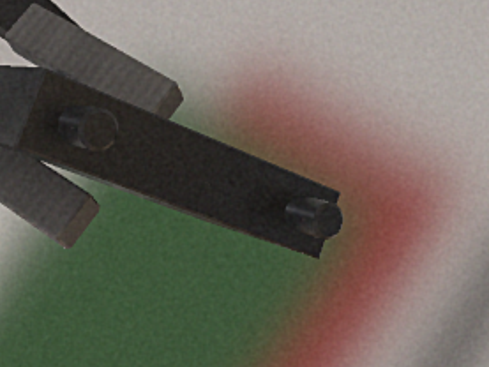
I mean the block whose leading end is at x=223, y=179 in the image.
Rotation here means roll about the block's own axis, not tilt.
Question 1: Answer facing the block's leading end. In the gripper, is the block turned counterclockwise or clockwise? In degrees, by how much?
19 deg counterclockwise
